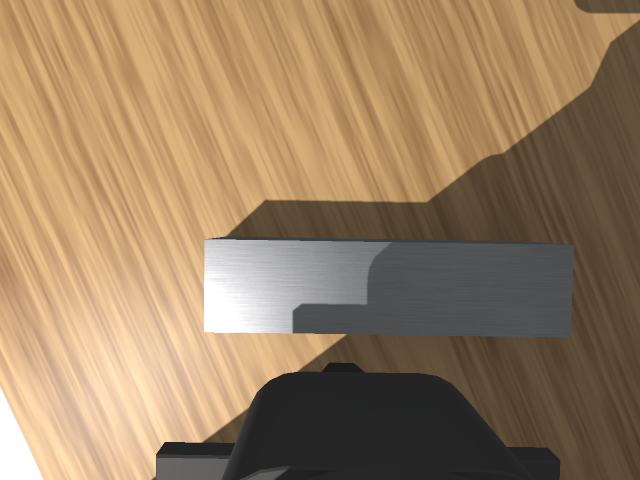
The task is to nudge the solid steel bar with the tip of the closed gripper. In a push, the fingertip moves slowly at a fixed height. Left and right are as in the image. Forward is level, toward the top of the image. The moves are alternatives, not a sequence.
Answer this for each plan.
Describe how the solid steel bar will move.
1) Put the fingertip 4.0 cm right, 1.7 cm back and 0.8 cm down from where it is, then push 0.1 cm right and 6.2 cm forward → It slides, and turns counterclockwise by about 25° (seen from above).
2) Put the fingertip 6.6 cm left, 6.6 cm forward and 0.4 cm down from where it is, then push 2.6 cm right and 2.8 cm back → It slides, and turns counterclockwise by about 10° (seen from above).
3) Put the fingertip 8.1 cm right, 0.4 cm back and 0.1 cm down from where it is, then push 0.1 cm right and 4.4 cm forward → It slides, and turns counterclockwise by about 15° (seen from above).
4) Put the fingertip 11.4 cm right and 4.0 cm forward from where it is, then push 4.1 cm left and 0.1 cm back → It slides along with almost no turn.
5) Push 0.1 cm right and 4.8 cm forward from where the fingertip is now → It slides, and turns clockwise by about 25° (seen from above).
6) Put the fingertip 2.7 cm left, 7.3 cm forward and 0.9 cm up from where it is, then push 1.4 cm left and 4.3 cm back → It slides, and turns counterclockwise by about 20° (seen from above).
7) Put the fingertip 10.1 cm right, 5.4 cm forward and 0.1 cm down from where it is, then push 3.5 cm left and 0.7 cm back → It slides along with almost no turn.
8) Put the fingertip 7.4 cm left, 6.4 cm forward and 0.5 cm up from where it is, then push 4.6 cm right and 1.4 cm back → It slides along with almost no turn.
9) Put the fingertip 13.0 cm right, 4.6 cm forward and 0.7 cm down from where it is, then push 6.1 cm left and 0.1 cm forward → It slides along with almost no turn.
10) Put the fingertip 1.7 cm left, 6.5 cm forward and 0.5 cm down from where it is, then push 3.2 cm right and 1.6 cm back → It slides along with almost no turn.
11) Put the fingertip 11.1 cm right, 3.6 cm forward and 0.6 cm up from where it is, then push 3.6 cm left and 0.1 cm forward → It slides along with almost no turn.
